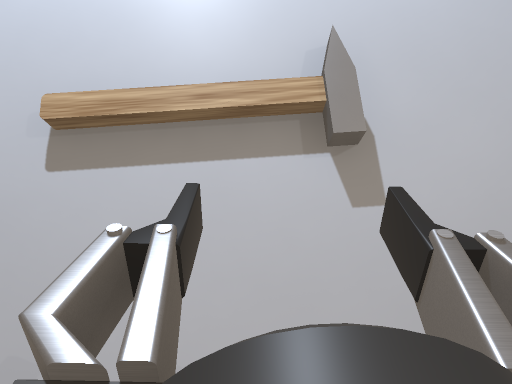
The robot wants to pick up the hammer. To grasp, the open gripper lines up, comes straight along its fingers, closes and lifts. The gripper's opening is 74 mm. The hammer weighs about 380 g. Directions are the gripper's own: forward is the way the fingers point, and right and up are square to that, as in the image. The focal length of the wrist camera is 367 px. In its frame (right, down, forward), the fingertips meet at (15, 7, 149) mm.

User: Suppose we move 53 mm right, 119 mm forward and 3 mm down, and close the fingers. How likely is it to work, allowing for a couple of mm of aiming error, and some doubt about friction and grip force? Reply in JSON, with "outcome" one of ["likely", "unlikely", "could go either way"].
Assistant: {"outcome": "unlikely"}

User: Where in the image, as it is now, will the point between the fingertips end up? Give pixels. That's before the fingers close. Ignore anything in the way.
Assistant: (355, 126)

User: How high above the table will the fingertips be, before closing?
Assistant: 33 mm

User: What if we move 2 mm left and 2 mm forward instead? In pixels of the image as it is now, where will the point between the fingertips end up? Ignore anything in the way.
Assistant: (286, 206)

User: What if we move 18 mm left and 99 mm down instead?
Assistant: (247, 367)
